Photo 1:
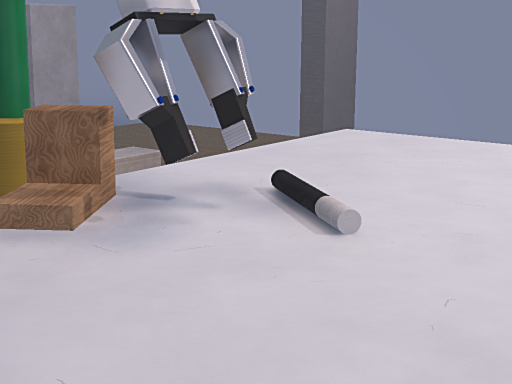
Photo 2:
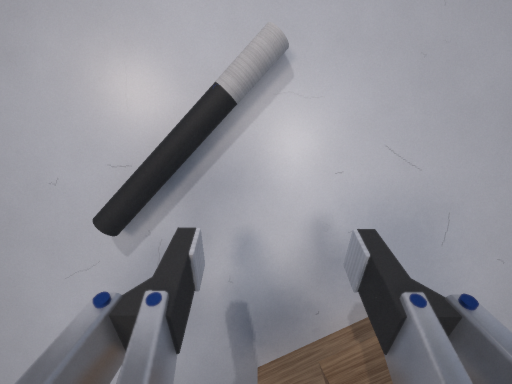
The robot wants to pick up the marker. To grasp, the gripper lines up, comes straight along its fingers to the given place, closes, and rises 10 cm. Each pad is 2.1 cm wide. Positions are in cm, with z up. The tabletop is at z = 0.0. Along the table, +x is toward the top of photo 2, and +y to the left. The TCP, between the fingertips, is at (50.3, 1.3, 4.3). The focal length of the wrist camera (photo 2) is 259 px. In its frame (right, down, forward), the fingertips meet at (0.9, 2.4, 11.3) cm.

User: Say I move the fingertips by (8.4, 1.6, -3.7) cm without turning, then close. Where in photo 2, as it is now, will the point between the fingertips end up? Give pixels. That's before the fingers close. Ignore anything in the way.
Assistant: (242, 73)

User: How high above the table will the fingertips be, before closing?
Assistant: 0.6 cm

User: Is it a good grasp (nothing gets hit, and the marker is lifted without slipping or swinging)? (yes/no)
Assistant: yes
